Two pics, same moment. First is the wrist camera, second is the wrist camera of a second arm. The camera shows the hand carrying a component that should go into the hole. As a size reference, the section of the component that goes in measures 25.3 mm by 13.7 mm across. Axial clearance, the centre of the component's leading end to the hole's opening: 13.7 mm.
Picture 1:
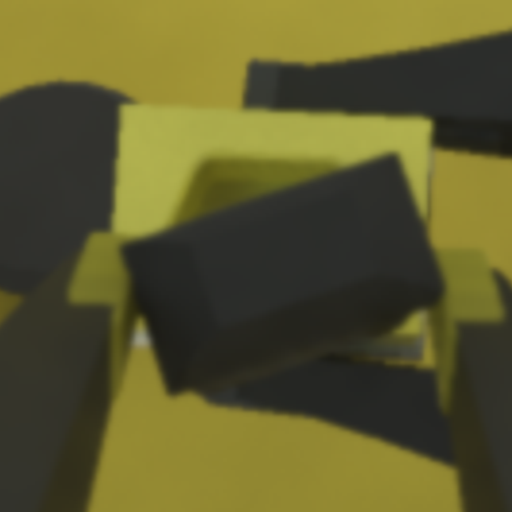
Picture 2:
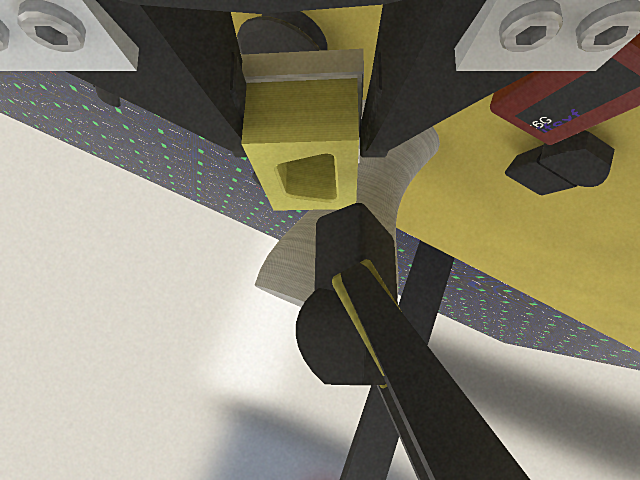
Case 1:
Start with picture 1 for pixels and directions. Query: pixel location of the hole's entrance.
x=269, y=217
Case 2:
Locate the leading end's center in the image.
x=282, y=305
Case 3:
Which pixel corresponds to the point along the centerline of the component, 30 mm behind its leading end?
x=284, y=268
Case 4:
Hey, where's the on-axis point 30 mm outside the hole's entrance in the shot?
x=260, y=169
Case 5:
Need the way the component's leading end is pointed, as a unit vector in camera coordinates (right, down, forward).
[0.00, 0.13, 0.99]
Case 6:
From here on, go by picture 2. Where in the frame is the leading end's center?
x=354, y=226
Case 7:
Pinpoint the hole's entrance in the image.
x=308, y=181
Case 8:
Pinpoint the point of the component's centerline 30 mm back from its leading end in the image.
x=356, y=353
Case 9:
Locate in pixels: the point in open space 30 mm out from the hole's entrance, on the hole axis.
x=305, y=294
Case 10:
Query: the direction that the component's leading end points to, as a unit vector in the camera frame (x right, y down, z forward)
[0.02, -0.94, 0.34]
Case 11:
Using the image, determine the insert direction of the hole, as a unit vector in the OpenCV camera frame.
[0.01, -0.95, 0.32]
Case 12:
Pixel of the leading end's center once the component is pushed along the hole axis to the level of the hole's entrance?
x=353, y=176
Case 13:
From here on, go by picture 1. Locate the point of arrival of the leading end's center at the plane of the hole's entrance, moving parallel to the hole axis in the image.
x=285, y=317
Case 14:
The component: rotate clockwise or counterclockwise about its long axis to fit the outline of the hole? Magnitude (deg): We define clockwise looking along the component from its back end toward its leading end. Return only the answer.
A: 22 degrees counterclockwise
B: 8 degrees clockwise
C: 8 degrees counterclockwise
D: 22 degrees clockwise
D
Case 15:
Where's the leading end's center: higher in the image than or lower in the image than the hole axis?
Lower
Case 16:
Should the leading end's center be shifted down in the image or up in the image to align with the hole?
Up
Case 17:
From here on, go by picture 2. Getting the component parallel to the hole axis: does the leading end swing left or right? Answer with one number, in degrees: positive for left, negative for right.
0
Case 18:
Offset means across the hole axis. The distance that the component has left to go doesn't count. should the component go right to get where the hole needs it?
no
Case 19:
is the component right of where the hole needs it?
yes
